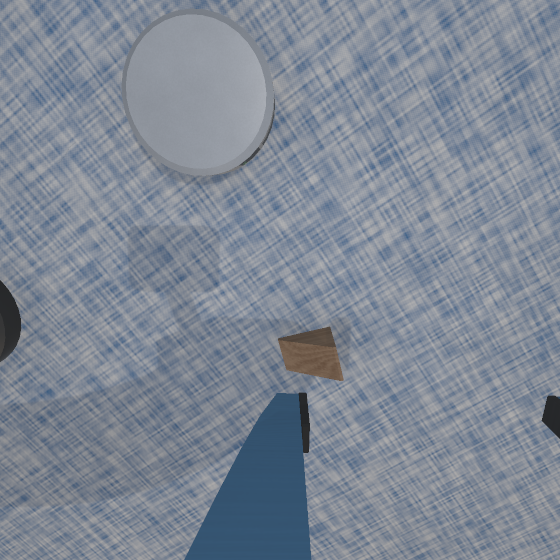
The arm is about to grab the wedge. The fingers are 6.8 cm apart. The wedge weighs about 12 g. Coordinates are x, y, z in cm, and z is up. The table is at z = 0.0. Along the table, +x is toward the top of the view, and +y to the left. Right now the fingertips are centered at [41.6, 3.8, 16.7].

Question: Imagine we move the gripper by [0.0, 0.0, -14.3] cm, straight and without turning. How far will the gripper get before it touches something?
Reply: All the way

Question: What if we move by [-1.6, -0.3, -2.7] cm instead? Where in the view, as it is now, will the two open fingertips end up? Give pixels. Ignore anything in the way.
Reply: [309, 399] and [494, 401]

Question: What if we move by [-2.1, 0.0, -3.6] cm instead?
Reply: [300, 396] and [472, 398]
